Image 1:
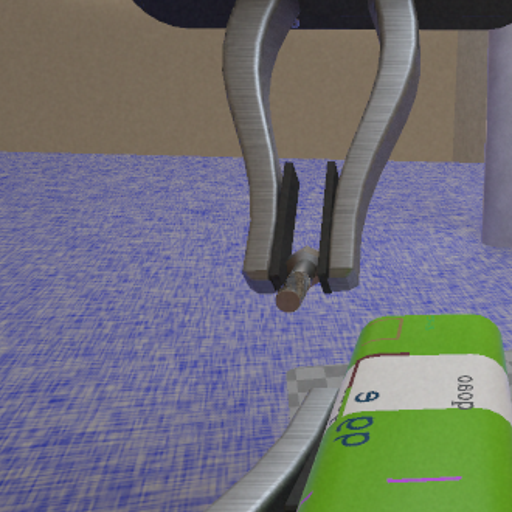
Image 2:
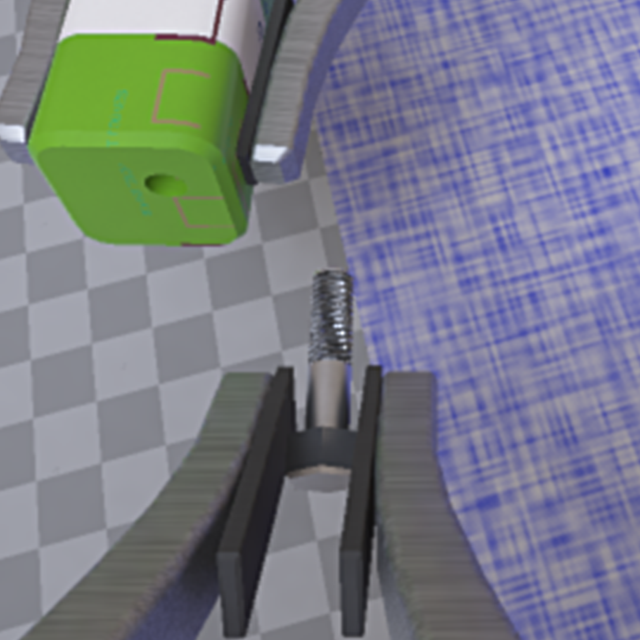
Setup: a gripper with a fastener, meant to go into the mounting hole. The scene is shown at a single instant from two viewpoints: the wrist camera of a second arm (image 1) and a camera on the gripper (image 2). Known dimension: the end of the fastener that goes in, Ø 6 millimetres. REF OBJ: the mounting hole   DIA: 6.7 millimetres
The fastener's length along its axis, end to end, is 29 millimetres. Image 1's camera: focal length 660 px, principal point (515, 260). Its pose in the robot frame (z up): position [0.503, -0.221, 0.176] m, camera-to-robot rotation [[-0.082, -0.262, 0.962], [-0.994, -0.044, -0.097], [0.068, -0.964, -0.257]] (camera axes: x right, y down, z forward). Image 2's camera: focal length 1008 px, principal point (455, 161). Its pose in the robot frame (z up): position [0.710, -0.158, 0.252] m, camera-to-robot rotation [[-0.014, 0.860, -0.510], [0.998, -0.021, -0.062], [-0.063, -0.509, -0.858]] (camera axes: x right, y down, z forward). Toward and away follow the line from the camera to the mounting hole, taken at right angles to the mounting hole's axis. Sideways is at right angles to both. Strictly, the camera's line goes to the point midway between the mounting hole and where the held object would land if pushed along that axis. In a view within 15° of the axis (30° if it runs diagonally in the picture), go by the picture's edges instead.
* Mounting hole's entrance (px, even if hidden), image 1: (408, 367)
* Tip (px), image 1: (287, 301)
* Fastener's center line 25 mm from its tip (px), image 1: (306, 268)
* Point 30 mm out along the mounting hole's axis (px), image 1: (417, 313)
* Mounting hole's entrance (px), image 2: (166, 185)
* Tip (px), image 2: (333, 275)
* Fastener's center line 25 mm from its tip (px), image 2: (326, 453)
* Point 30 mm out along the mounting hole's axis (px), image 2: (129, 366)
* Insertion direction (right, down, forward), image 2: [0.02, -0.84, 0.54]
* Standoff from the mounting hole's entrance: 19.3 mm
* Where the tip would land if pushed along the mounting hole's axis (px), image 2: (344, 160)
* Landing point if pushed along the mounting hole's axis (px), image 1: (264, 335)
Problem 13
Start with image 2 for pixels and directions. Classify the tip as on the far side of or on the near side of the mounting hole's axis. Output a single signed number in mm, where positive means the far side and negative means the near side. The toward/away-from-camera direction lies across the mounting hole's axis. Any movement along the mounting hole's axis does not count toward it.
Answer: -14.7
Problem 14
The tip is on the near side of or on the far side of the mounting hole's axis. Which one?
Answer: Near side
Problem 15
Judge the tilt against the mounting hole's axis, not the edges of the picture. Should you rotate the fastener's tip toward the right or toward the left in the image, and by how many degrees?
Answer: Toward the right, 3°
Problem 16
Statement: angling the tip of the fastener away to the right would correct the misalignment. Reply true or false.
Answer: true
